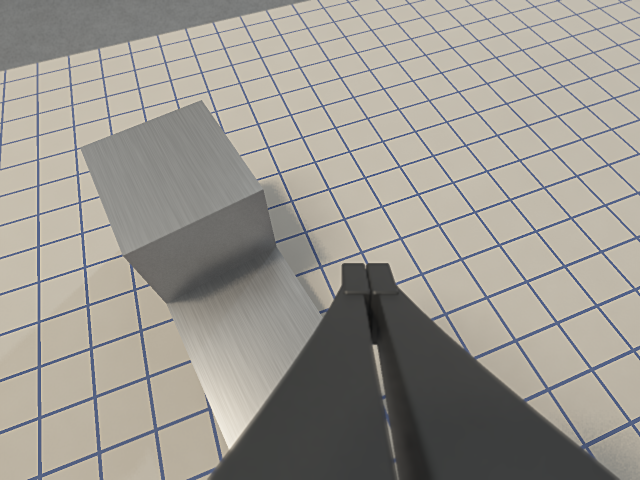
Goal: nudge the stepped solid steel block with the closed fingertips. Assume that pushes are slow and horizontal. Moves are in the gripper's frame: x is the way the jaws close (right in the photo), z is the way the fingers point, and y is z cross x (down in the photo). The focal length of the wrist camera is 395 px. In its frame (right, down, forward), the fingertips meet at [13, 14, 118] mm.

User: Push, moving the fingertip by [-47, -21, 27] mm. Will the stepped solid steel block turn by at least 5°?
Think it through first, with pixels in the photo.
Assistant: The push goes from [364, 286] to [223, 197].
In the photo, it goes mostly left.
The center of mass is at [212, 252]. Projected to the push's height, it's at [200, 229].
The push's line passes above the center of mass.
Pushing left, above the center of mass, turns it counterclockwise.
Answer: Yes.

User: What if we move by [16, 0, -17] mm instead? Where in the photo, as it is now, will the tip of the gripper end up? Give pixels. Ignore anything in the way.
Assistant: [432, 317]

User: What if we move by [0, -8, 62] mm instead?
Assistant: [354, 205]
